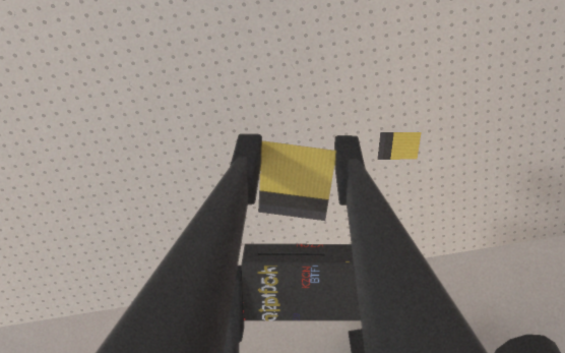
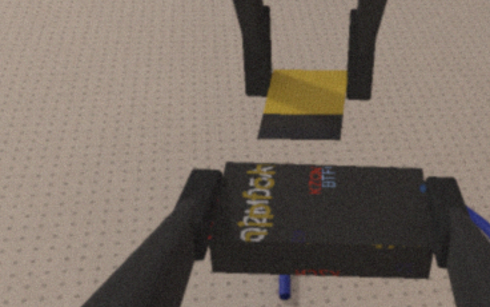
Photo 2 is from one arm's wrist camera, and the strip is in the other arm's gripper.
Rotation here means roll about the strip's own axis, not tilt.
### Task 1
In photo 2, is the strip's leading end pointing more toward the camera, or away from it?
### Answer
Toward
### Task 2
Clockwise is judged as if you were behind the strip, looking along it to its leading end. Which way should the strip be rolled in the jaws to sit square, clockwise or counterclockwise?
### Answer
Counterclockwise
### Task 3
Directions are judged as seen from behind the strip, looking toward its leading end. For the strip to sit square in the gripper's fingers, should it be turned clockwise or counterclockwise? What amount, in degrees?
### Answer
5.6° counterclockwise
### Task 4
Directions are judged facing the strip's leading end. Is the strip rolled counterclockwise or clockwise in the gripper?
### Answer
Counterclockwise
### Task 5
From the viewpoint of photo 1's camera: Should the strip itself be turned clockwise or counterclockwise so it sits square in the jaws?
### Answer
Counterclockwise
